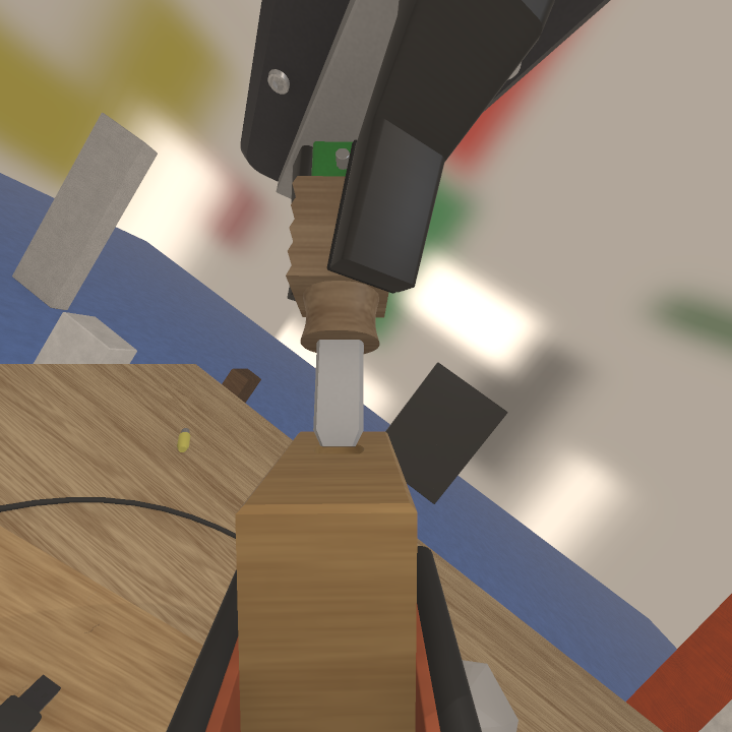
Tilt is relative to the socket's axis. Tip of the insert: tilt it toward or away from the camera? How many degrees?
Away, 18°

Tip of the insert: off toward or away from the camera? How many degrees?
Toward, 18°

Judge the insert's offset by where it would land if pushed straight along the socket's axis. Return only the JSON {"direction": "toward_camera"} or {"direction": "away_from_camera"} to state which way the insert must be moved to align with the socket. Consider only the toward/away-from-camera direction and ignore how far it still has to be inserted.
{"direction": "away_from_camera"}

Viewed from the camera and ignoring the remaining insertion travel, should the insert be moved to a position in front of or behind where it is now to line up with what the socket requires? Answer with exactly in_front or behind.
behind

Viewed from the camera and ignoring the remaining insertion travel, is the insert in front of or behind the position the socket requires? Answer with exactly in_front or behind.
in_front

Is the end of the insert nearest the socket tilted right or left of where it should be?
left
